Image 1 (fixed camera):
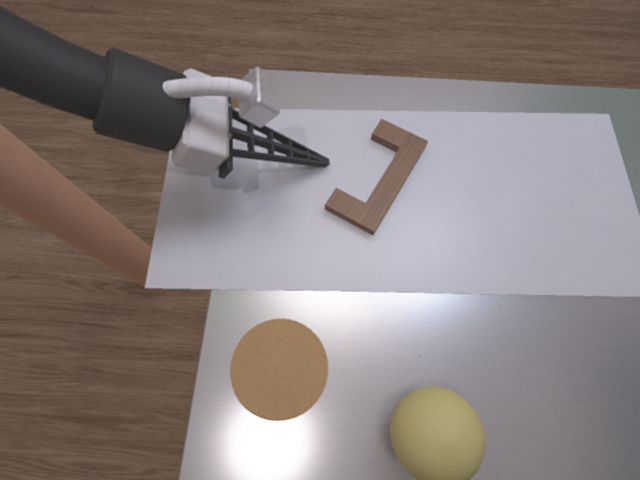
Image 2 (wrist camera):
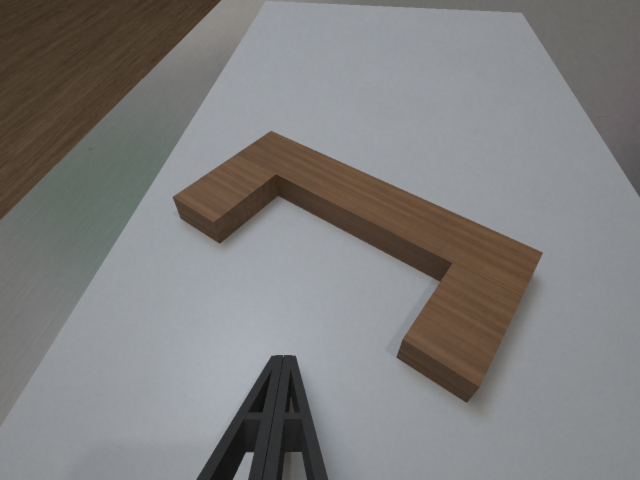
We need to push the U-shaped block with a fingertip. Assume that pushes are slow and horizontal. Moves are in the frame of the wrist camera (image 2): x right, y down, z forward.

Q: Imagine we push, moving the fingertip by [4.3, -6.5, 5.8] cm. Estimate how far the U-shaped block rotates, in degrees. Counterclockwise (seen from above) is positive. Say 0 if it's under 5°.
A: 23
